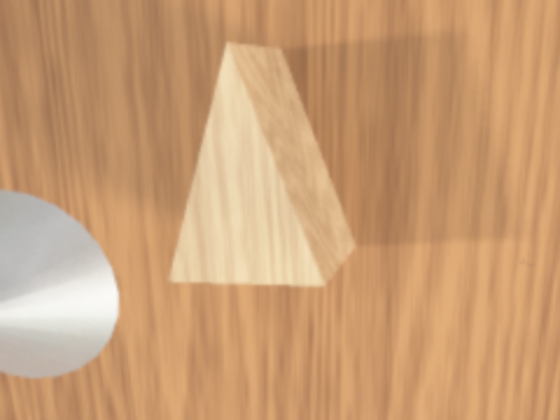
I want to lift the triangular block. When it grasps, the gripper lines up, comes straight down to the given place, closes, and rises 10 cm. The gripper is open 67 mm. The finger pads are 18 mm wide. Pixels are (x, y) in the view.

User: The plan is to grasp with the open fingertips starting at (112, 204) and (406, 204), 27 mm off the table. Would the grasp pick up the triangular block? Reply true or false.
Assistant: true
